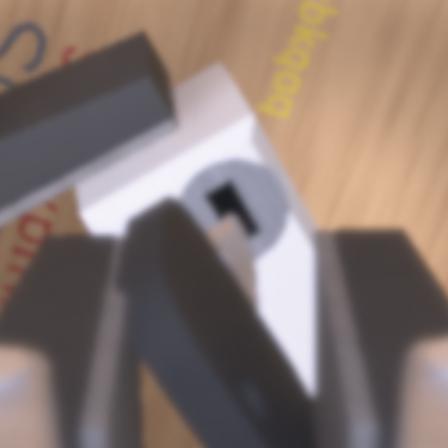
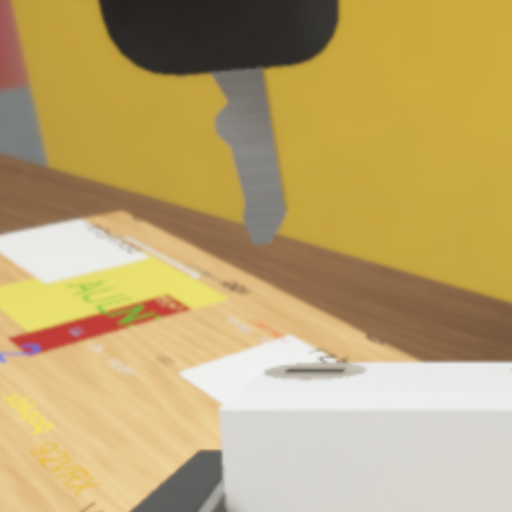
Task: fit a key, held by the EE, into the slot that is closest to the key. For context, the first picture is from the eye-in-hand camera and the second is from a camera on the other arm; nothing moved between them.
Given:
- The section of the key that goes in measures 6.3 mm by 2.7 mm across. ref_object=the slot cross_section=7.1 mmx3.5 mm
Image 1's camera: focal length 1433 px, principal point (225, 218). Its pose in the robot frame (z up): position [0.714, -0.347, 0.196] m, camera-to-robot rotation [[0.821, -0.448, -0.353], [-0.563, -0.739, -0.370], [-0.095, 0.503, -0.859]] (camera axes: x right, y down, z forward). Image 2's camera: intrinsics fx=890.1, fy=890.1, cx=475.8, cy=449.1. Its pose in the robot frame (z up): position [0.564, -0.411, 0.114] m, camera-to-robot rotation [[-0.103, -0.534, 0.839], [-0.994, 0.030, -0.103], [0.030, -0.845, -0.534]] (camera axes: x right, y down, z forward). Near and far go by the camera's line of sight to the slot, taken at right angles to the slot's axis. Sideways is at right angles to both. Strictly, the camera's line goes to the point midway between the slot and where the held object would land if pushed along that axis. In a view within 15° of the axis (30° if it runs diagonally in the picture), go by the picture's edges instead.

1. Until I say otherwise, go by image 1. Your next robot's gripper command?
Swing the key's rear end 7 degrees right and 4 degrees away from the camera, pivoting on its tip. Turn it 3 degrees clockwise, as seen from its rear end. Shift the key 1.3 mm right and 5.0 mm away from the camera. Then slide it straight in.
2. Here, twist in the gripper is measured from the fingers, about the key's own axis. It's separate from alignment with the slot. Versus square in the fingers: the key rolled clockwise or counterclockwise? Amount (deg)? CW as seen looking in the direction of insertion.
Counterclockwise, 31 degrees
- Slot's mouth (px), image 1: (232, 213)
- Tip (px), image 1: (226, 228)
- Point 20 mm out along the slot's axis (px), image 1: (266, 286)
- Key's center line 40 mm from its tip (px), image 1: (230, 426)
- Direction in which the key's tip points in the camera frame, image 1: [-0.01, -0.33, 0.94]
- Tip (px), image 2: (263, 242)
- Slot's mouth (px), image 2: (315, 370)
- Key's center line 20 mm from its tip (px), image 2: (230, 52)
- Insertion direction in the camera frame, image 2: [0.00, 0.97, 0.26]
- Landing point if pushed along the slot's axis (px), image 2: (272, 372)
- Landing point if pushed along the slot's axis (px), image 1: (203, 178)
